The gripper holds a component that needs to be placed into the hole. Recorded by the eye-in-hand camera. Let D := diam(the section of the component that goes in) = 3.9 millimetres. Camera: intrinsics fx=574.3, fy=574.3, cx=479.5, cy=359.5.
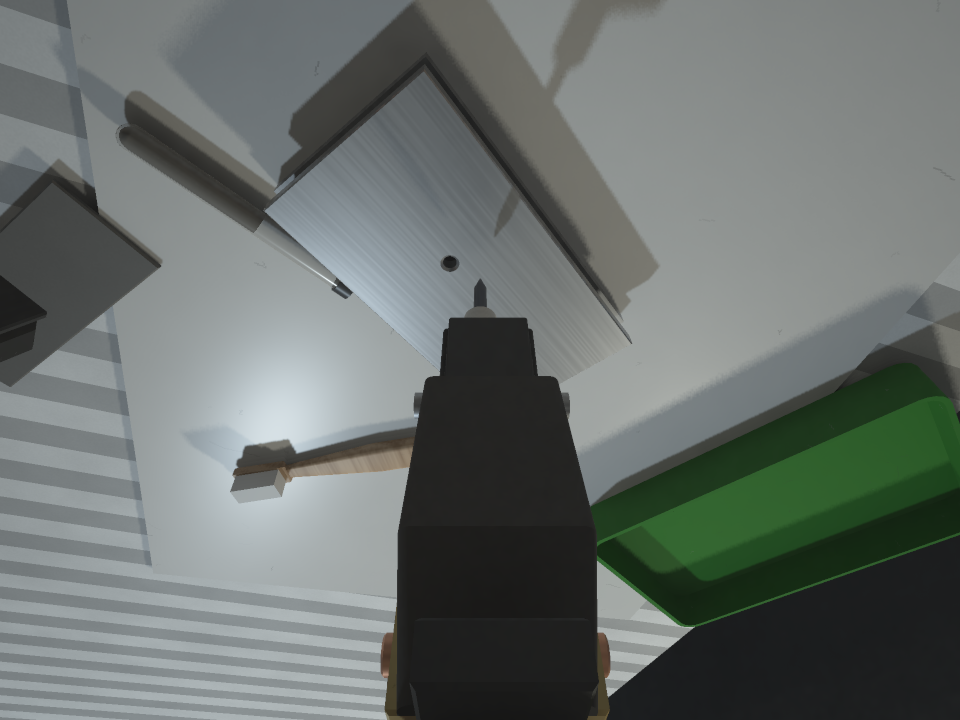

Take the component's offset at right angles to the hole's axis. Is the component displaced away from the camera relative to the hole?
Yes
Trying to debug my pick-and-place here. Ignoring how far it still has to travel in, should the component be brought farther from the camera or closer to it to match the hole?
Closer
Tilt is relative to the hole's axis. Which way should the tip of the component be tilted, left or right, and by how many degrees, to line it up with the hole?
Left, 2 degrees
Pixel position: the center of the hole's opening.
[449, 263]
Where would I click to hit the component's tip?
[480, 279]
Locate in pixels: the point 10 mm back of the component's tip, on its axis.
[480, 297]
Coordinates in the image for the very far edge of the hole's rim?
[450, 269]
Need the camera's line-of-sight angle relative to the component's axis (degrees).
31
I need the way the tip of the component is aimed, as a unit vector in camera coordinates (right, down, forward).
[0.00, -0.64, 0.77]
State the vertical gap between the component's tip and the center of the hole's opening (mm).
8.8
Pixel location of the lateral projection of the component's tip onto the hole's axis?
[449, 278]
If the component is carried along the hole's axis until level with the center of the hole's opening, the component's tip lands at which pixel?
[479, 264]
